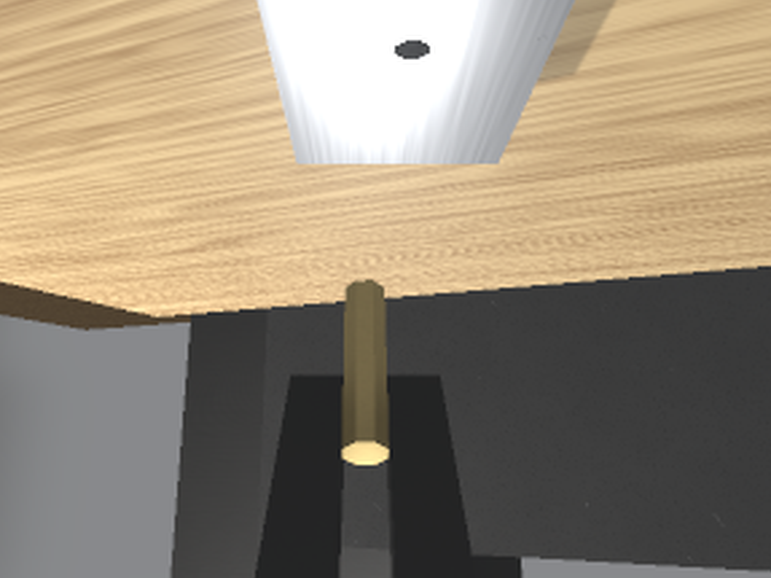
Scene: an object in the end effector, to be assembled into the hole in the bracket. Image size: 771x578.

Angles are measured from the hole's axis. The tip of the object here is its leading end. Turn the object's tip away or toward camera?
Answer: toward

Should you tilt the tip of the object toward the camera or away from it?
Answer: toward

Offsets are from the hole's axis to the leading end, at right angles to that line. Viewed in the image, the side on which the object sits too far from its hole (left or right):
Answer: Left

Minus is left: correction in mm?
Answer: 9.0 mm

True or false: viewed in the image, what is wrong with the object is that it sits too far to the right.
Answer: False

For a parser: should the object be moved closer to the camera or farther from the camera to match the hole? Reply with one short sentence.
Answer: It should be moved closer to the camera.
